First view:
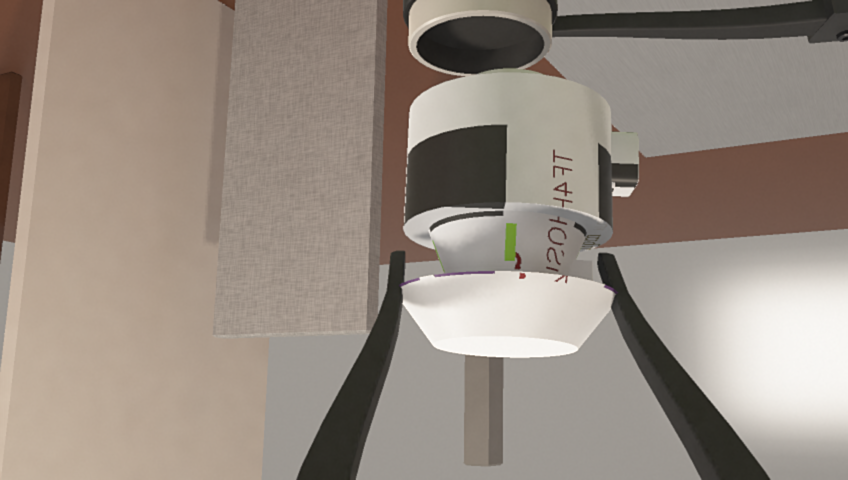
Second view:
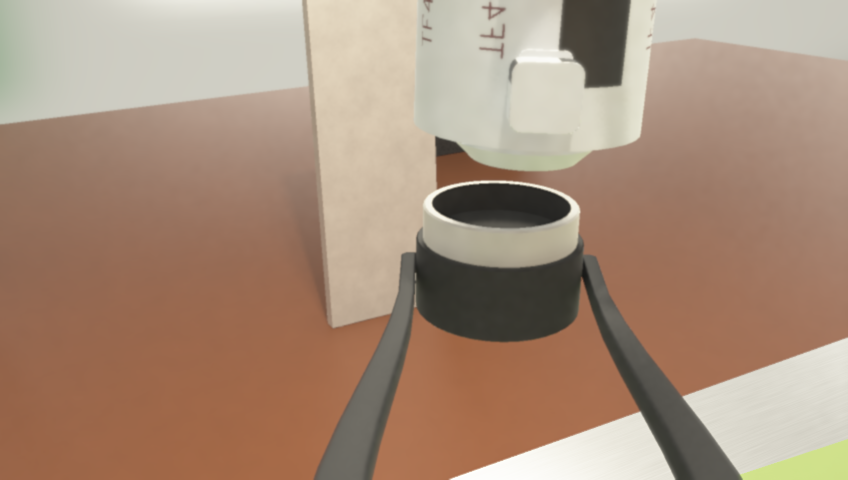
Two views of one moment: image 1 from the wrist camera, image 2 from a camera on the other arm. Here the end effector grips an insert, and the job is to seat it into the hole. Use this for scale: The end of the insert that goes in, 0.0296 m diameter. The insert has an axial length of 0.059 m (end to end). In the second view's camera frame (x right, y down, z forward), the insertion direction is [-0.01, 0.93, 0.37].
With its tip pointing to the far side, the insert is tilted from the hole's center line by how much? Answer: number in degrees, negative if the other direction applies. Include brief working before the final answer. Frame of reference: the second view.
If it were straight, the insert would be seen about 74° from end-on
It's seen about 76° from end-on
Its rear end leans 76 - 74 = 2° to the far side, so its tip points to the near side
Answer: -2

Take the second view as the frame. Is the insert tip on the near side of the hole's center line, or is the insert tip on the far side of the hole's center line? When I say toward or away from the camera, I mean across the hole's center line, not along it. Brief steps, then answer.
The second view: tip at (523, 157), hole at (501, 203)
The first view: tip at (509, 90), hole at (479, 47)
Let g be the gap along the axis, d the offset away from the second view's camera, and s the offset to the right in the second view
s ≈ 4.1 mm
In the second view it looks 9.7 mm out along the axis: 0.95 g + 0.32 d = 9.7
In the first view it looks 6.7 mm across the axis (right is positive): -0.99 d + 0.15 s = 6.7
Solving: g = 12.3 mm, d = -6.1 mm
Answer: Near side

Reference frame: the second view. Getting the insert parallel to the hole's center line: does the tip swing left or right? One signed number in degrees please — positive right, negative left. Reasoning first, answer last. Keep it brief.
Tip at (523, 157)
20 mm back along its center line: (530, 57)
If it were straight, that would be at (528, 57)
The difference has a component of 2.2 px right
At about 5.17 px/mm, that's 2.2 / 5.17 = 0.4 mm
Its rear end leans asin(0.4 / 20) = 1° that way, so its tip points left
Answer: 1

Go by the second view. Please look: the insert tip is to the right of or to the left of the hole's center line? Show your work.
Tip at (523, 157), hole at (501, 203)
Gap along the axis ≈ 12.3 mm
Pushed straight in, it lands at (520, 214)
Its miss has a component of 19.6 px right
Scale that way ≈ 4.75 px/mm
Offset = 19.6 / 4.75 = 4.1 mm
Answer: Right
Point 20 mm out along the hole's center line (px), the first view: (480, 127)
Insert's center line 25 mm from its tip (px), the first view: (507, 194)
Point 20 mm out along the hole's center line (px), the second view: (505, 112)
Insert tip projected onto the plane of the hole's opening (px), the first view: (508, 40)
